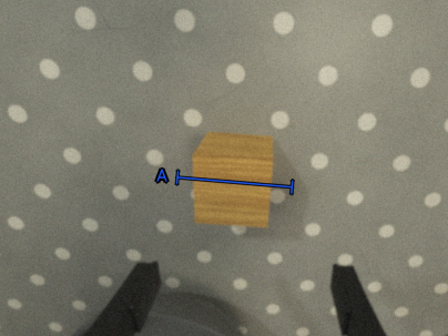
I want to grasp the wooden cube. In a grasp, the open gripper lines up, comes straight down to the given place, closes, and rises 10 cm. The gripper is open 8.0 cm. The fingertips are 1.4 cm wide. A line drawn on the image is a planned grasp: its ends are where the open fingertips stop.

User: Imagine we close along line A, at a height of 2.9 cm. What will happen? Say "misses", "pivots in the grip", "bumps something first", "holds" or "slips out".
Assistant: holds
